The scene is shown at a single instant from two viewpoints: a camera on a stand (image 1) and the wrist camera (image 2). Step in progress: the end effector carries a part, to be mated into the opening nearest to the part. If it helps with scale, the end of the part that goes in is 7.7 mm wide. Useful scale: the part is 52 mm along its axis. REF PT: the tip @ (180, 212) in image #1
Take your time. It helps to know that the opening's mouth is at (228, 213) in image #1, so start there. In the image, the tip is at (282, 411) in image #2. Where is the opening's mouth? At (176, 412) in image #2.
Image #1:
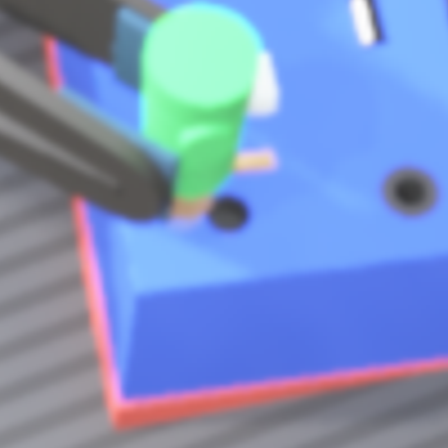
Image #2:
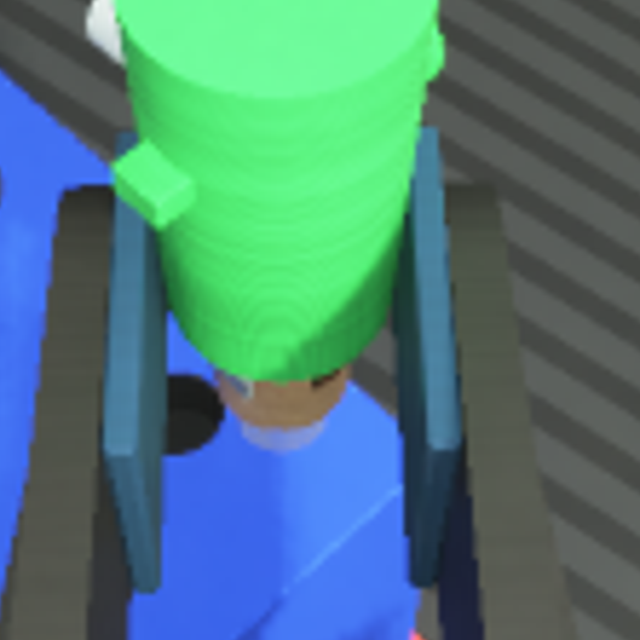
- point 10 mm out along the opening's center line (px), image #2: (168, 353)
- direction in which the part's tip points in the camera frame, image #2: [-0.02, 0.56, 0.83]
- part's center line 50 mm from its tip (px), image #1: (203, 60)
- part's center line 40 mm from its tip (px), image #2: (277, 99)
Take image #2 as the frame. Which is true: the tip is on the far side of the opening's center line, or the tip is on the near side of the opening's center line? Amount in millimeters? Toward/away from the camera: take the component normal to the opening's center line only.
near side, 5.8 mm
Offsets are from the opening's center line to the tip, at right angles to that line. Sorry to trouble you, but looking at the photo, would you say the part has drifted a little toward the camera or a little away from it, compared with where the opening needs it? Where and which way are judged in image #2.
toward
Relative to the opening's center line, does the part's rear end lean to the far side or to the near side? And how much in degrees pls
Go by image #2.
0°
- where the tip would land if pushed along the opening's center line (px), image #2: (283, 462)
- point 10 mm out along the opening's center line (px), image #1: (233, 185)
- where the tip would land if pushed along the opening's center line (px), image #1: (175, 237)
